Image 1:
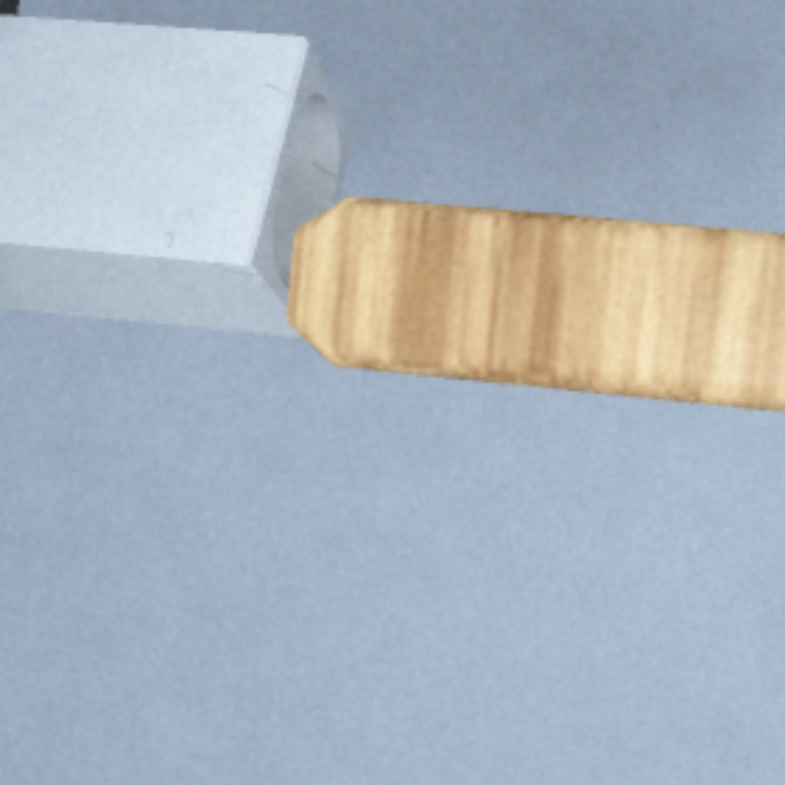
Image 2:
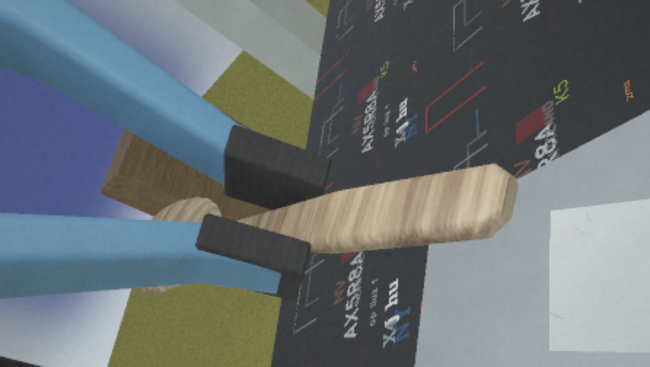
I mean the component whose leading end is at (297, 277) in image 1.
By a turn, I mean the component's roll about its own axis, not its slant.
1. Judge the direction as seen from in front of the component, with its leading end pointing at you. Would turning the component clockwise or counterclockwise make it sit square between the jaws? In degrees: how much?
0°
